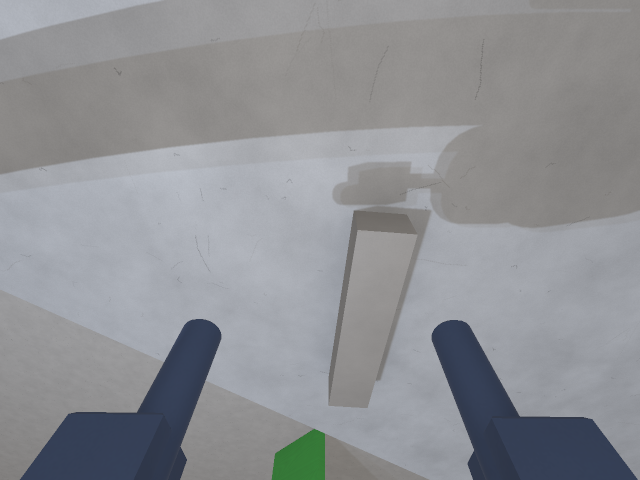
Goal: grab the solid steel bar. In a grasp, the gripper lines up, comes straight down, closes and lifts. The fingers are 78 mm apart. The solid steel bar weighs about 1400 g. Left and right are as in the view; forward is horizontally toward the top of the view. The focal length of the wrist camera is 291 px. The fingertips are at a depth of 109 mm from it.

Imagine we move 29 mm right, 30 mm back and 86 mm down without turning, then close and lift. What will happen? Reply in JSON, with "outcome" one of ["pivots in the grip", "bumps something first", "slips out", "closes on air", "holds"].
{"outcome": "pivots in the grip"}
